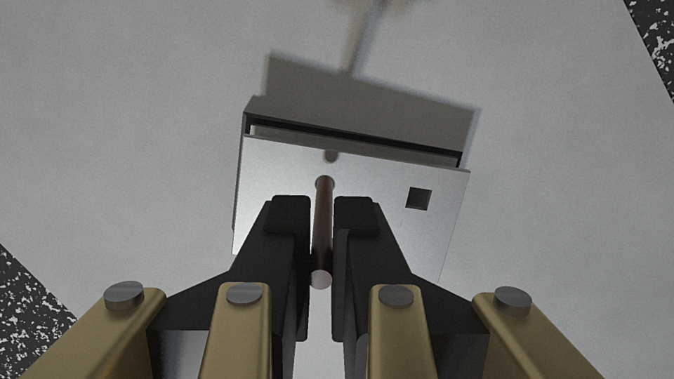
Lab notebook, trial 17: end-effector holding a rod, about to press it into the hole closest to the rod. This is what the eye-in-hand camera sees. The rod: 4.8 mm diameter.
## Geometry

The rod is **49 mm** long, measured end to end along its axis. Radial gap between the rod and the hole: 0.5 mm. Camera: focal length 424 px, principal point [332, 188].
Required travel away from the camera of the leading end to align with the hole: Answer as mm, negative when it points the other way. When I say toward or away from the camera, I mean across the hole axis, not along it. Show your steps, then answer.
Leading end at [324, 182], hole at [324, 184]
Gap along the axis ≈ 6.8 mm
Pushed straight in, it lands at [324, 175]
Its miss has a component of 8.7 px nearer to the camera
Scale that way ≈ 2.95 px/mm
Offset = 8.7 / 2.95 = 2.9 mm
=> +2.9
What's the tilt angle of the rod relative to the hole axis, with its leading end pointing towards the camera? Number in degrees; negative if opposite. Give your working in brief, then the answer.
If it were straight, the rod would be seen about 20° from end-on
It's seen about 23° from end-on
Its rear end leans 23 - 20 = 3° further from the camera, so its leading end points nearer to the camera
=> +3
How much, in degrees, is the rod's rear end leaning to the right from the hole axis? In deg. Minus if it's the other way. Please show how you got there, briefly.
Leading end at [324, 182]
30 mm back along its center line: [322, 232]
If it were straight, that would be at [324, 224]
The difference has a component of 2.1 px to the left
At about 4.19 px/mm, that's 2.1 / 4.19 = 0.5 mm
Its rear end leans asin(0.5 / 30) = 1° that way, so its leading end points to the right
=> -1
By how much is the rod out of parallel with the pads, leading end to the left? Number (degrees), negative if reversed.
-1
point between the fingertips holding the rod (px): [321, 249]
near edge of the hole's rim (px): [324, 175]
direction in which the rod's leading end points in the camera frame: [0.00, -0.41, 0.91]
